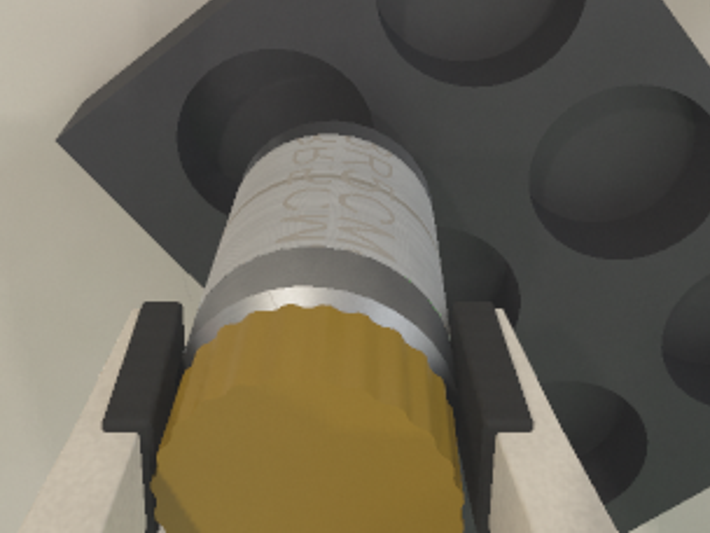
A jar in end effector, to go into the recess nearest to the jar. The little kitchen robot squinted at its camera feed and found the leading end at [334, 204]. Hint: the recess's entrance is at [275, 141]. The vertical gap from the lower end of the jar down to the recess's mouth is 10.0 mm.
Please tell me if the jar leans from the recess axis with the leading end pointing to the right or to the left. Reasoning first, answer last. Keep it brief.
Leading end at [334, 204]
50 mm back along its center line: [315, 406]
If it were straight, that would be at [340, 412]
The difference has a component of 25.4 px to the left
At about 7.17 px/mm, that's 25.4 / 7.17 = 3.5 mm
Its tail end leans asin(3.5 / 50) = 4° that way, so its leading end points to the right
So: Right

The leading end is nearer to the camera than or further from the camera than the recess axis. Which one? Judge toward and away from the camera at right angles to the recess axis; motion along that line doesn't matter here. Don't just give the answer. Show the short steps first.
Leading end at [334, 204], recess at [275, 141]
Gap along the axis ≈ 10.0 mm
Pushed straight in, it lands at [333, 178]
Its miss has a component of 33.6 px further from the camera
Scale that way ≈ 4.09 px/mm
Offset = 33.6 / 4.09 = 8.2 mm
So: Further

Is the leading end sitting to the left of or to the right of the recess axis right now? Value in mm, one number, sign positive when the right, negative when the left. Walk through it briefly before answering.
Leading end at [334, 204], recess at [275, 141]
Gap along the axis ≈ 10.0 mm
Pushed straight in, it lands at [333, 178]
Its miss has a component of 59.7 px to the right
Scale that way ≈ 4.57 px/mm
Offset = 59.7 / 4.57 = 13.1 mm
So: 13.1

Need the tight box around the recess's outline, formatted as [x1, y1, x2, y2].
[176, 48, 375, 228]

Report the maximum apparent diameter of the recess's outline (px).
198

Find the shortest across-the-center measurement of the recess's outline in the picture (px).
178

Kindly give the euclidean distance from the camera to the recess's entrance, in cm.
16.0 cm
